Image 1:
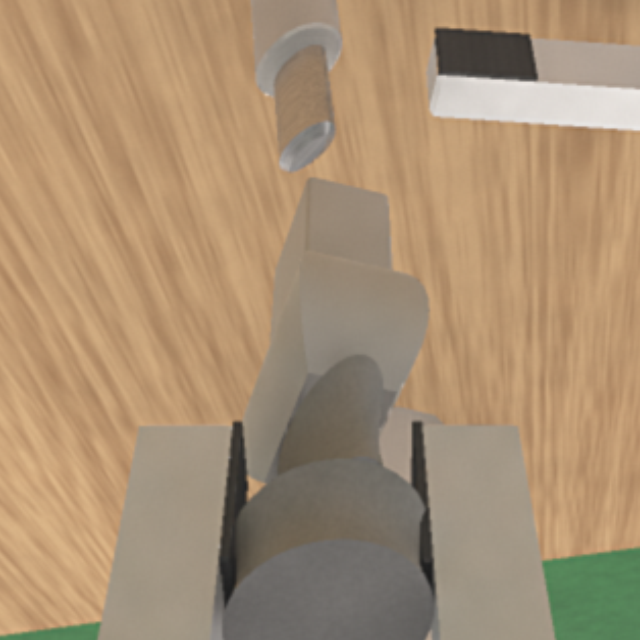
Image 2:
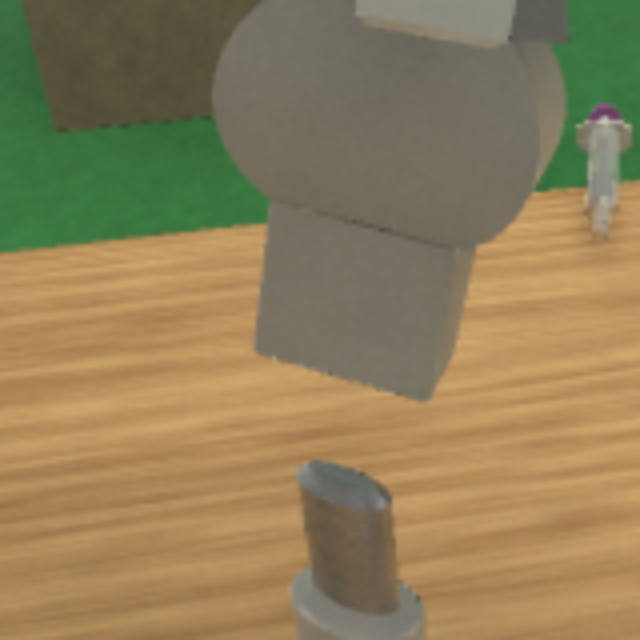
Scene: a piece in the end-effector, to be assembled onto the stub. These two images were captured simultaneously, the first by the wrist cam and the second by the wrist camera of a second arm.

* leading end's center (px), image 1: (330, 234)
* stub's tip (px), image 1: (308, 154)
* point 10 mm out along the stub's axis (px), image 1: (312, 200)
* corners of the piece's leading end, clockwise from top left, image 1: (308, 174), (390, 194), (350, 290), (273, 272)
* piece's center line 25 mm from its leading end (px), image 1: (329, 354)
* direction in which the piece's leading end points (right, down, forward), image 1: [0.03, -0.53, 0.85]
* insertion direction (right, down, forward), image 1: [-0.07, -0.70, 0.71]
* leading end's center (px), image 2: (356, 354)
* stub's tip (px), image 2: (342, 475)
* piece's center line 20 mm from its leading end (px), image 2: (383, 188)
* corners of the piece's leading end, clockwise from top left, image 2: (291, 307), (454, 354), (427, 405), (250, 353)
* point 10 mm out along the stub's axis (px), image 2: (334, 412)
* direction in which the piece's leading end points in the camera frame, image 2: [-0.20, 0.84, 0.50]
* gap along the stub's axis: 19.7 mm
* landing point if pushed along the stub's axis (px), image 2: (369, 484)
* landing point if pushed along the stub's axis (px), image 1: (319, 140)

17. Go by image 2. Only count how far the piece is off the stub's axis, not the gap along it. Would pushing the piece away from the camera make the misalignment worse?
No

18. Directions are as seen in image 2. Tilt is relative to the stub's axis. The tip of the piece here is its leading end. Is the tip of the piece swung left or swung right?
It's swung left.

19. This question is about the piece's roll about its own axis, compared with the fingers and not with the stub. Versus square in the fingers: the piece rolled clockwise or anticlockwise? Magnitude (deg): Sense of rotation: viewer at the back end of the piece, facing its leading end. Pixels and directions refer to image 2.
clockwise, 18 degrees

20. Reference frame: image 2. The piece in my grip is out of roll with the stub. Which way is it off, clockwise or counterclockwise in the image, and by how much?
Counterclockwise, by 18°.

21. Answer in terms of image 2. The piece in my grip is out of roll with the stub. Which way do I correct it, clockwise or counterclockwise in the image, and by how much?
Clockwise, by 18°.

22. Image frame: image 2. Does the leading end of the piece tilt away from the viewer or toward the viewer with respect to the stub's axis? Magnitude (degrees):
toward, 4 degrees

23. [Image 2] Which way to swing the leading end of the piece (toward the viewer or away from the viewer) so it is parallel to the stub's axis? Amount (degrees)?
away, 4 degrees

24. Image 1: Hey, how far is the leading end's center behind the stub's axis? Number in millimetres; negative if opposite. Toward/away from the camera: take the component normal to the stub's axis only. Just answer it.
-3.3

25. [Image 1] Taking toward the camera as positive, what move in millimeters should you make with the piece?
-3.3 mm

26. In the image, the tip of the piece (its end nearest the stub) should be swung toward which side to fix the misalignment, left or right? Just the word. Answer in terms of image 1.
left

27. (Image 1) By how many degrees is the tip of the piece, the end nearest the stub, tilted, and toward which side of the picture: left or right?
5° to the right
